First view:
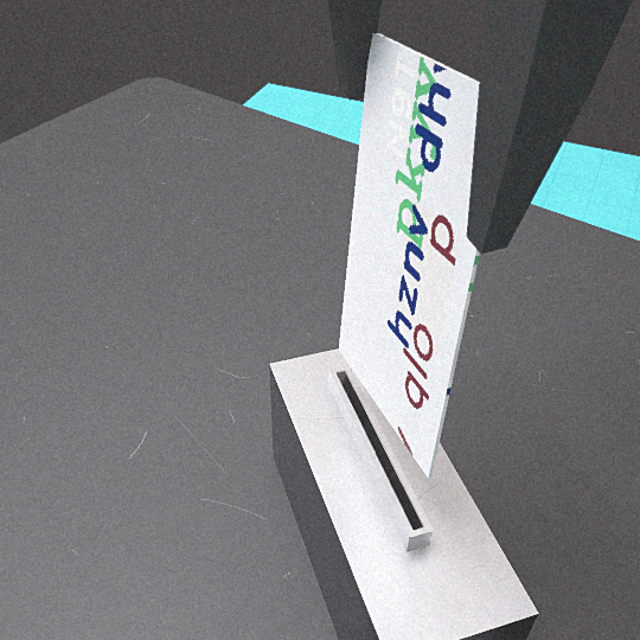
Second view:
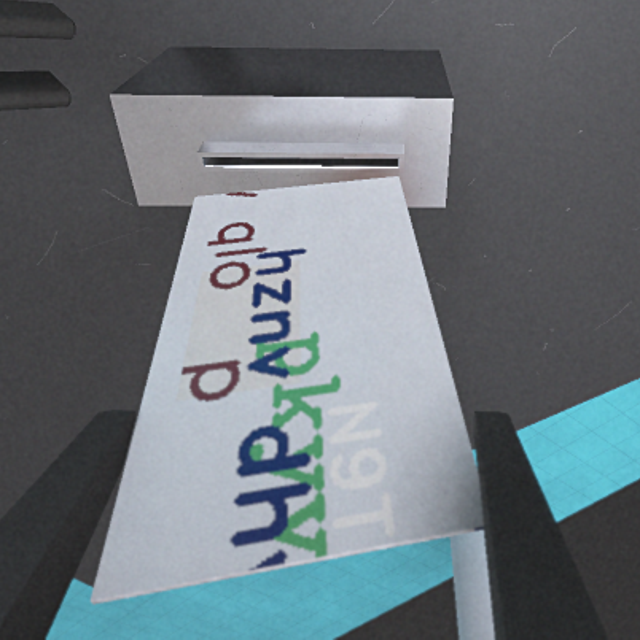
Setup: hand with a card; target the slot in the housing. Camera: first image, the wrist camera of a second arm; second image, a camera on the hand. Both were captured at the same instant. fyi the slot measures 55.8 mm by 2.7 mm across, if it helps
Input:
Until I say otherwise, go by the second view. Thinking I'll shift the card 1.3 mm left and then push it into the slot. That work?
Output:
Not yet. Tilt the card's rear end 9 degrees left and 3 degrees toward the camera, pivoting on its tip. Turn it 2 degrees clockwise, as seen from its rear end. Then make that move, and push it straight in.
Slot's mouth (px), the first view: [375, 441]
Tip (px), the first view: [379, 407]
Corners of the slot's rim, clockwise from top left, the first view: [336, 372], [345, 370], [423, 526], [413, 529]
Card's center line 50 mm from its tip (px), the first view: [406, 230]
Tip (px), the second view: [299, 187]
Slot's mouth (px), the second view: [301, 162]
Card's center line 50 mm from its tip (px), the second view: [300, 342]
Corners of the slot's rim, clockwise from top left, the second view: [203, 157], [398, 159], [398, 167], [205, 166]
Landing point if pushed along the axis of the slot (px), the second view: [305, 164]
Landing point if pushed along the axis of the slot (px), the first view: [376, 437]
